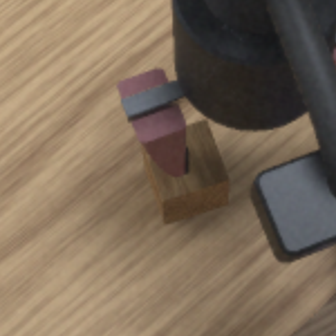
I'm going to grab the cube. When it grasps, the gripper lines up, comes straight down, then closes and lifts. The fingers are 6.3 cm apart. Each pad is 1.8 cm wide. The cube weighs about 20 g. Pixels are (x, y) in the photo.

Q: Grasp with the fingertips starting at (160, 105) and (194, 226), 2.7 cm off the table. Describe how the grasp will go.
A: It's held firmly, and lifts cleanly.
